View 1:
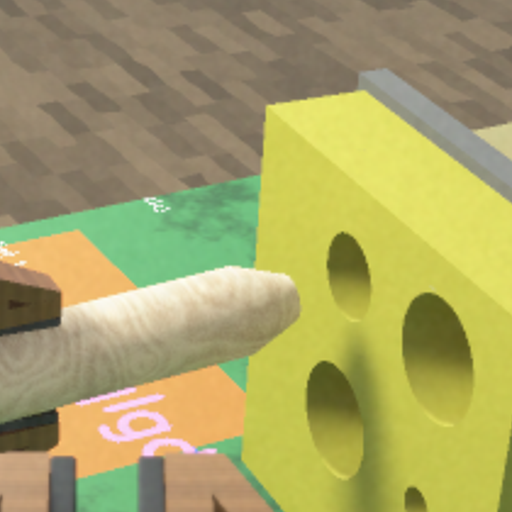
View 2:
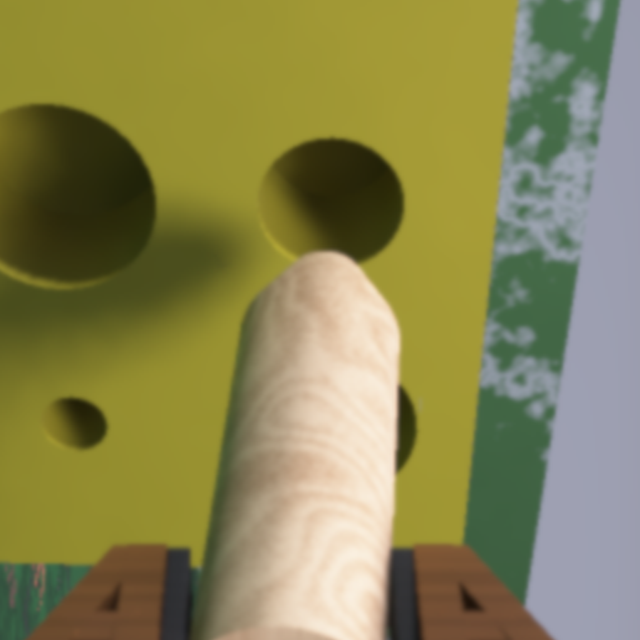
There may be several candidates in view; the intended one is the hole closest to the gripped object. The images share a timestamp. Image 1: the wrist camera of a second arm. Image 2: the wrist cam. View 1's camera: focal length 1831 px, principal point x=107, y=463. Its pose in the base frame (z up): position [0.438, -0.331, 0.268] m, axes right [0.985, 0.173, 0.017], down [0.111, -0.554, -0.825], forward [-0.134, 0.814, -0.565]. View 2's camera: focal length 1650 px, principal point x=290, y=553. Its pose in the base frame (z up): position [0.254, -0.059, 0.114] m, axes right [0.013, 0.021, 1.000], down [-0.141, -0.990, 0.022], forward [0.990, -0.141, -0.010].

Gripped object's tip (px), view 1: x=288, y=298
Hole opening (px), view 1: x=348, y=277
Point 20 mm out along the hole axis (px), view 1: x=244, y=297
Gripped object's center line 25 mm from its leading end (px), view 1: x=156, y=333
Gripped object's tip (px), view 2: x=324, y=286
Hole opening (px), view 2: x=330, y=205
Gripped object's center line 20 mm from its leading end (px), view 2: x=312, y=405
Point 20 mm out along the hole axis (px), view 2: x=330, y=305
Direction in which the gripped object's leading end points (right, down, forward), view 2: [0.07, -0.67, 0.74]
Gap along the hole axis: 13 mm
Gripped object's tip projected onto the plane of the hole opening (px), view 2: x=325, y=224
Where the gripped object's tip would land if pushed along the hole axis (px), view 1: x=354, y=285

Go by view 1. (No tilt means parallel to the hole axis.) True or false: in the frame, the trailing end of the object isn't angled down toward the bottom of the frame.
False

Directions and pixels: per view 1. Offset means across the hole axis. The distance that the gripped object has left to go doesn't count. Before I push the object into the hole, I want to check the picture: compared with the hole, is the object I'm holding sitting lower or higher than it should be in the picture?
lower

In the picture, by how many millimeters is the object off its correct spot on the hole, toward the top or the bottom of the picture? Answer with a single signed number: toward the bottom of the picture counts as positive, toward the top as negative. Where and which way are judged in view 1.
+2 mm

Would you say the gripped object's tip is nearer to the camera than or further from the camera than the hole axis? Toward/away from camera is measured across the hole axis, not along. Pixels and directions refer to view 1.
Nearer

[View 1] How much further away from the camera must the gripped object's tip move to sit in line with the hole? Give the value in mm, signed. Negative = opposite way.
2

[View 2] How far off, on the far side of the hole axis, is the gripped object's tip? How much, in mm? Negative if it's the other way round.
2
